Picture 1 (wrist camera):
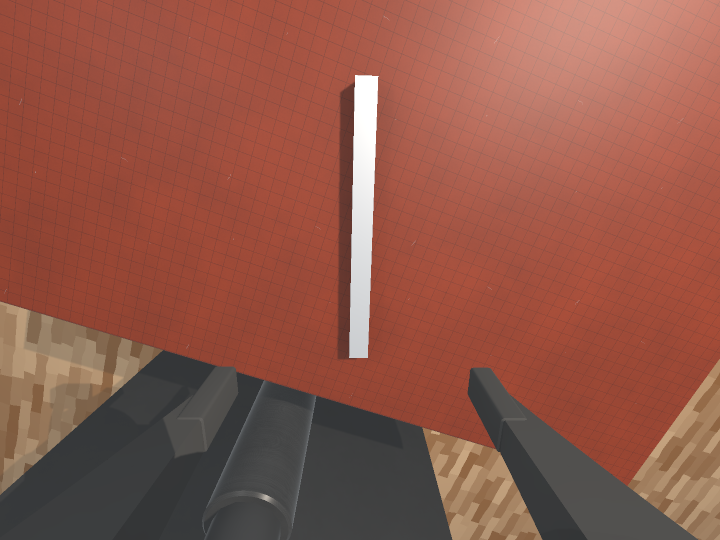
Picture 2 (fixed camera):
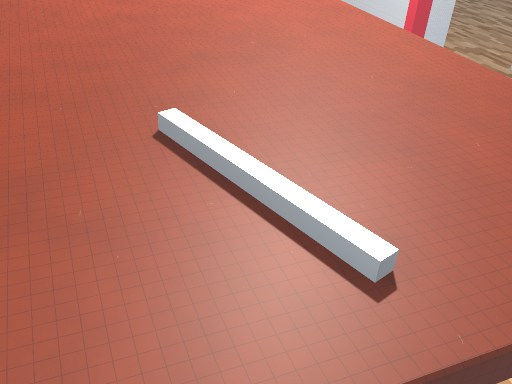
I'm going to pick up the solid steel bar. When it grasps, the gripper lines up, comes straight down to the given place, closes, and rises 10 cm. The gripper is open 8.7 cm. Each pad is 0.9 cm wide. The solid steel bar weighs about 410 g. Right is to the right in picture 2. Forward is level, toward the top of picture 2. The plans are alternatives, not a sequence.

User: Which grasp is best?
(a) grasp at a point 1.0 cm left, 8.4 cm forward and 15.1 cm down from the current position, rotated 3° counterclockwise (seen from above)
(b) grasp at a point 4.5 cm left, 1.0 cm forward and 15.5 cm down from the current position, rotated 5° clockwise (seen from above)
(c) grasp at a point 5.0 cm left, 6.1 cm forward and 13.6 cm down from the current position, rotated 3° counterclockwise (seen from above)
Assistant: (b)
